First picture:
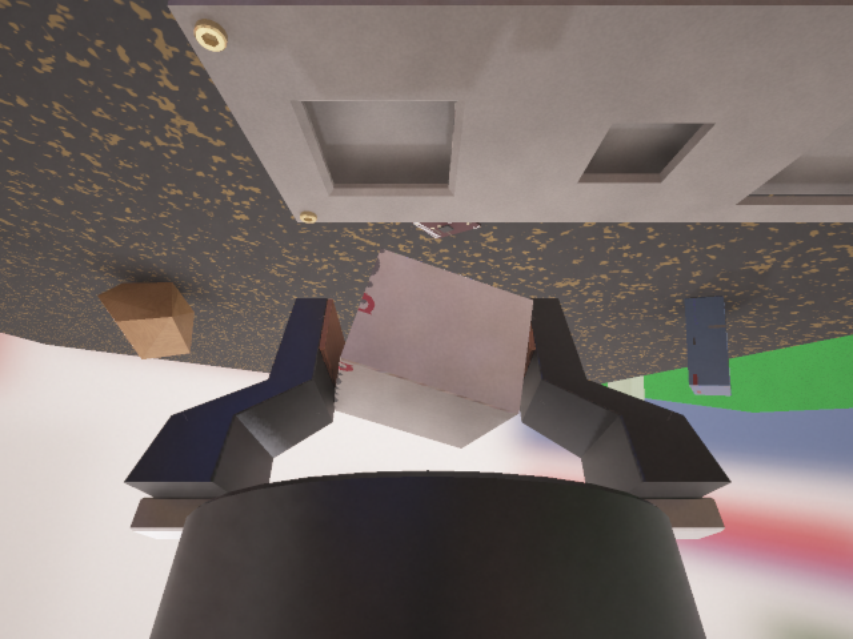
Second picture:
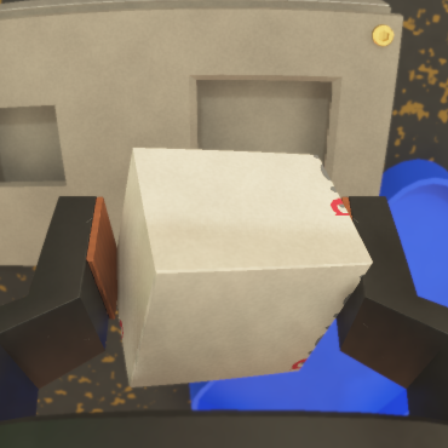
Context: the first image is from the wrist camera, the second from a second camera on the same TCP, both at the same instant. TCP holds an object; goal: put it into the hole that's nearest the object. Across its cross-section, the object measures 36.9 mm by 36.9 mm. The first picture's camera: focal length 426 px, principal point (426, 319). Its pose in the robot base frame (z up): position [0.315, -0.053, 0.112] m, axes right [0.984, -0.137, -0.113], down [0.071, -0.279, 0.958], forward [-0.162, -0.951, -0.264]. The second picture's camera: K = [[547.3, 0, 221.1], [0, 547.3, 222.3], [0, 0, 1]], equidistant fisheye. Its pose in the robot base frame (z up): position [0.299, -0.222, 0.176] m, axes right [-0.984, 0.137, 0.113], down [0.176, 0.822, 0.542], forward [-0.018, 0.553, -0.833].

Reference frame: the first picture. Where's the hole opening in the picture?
(385, 156)

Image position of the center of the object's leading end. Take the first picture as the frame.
(437, 311)

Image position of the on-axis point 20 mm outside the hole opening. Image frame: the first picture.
(383, 219)

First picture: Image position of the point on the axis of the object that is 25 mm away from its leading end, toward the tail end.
(415, 399)

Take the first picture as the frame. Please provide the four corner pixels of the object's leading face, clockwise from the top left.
(381, 247), (533, 299), (479, 358), (363, 320)

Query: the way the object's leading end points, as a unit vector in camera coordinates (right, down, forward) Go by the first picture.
[0.23, -0.84, 0.50]

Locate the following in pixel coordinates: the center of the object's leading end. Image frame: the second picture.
(208, 218)

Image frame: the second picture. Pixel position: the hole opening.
(263, 144)

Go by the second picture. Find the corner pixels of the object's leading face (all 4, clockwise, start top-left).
(132, 146), (317, 154), (264, 270), (113, 275)

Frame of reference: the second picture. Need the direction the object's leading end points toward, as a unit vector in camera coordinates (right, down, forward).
[-0.23, -0.73, 0.65]

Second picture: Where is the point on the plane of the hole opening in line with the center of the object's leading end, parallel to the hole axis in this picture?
(212, 132)

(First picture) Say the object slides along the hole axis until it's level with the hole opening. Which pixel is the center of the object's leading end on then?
(436, 164)

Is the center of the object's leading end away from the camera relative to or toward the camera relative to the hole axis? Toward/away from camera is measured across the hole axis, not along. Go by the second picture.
toward

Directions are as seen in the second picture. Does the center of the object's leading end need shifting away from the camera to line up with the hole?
yes

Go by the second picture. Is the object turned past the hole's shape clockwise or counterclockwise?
clockwise

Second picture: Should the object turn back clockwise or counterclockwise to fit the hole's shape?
counterclockwise

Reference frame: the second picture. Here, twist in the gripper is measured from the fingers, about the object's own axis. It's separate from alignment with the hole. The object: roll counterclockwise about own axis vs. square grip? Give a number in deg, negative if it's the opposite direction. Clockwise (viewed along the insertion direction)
-14

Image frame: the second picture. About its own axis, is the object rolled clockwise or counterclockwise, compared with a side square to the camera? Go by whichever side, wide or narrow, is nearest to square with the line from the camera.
clockwise

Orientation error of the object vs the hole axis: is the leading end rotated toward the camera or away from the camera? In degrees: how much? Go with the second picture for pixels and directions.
toward, 16°

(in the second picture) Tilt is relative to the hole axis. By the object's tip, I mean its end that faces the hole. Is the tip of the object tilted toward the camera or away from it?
toward

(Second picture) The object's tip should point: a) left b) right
b

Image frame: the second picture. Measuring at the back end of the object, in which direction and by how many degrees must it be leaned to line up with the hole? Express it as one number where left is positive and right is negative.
+12°

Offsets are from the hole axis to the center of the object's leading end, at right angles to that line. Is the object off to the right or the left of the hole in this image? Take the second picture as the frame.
The left

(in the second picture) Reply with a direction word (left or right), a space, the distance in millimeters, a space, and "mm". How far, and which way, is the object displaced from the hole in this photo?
left 14.3 mm
